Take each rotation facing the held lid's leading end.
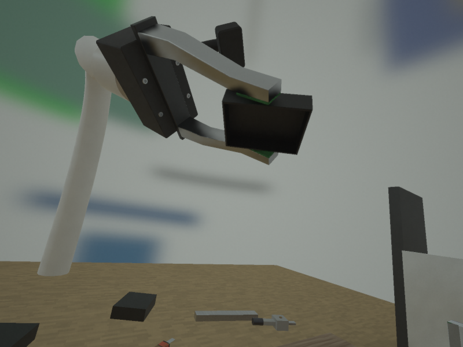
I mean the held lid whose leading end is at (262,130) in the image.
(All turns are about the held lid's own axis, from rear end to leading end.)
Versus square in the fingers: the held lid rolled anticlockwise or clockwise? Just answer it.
clockwise
